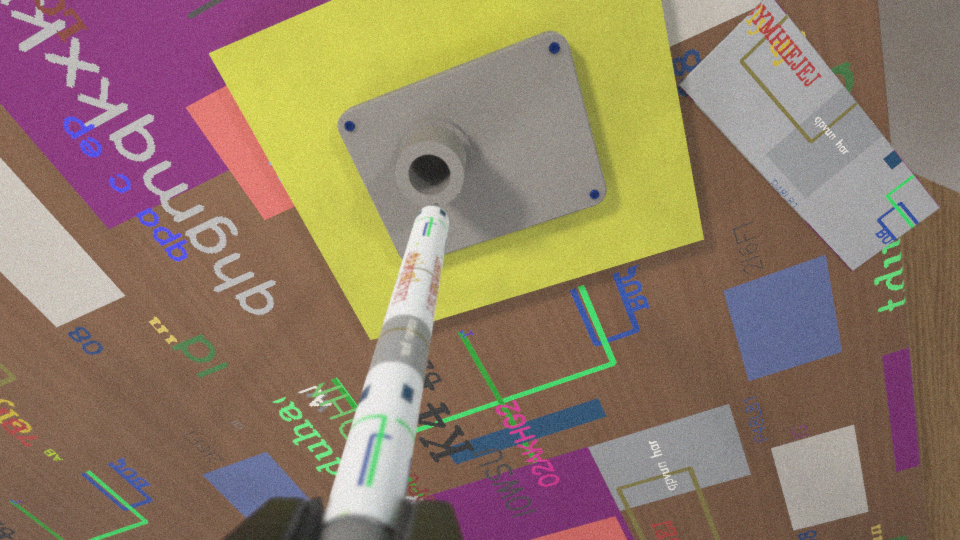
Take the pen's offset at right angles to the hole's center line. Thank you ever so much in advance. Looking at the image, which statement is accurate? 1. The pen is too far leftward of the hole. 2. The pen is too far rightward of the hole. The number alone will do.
2
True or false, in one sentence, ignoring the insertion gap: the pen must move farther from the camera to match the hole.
True, it must move farther from the camera.
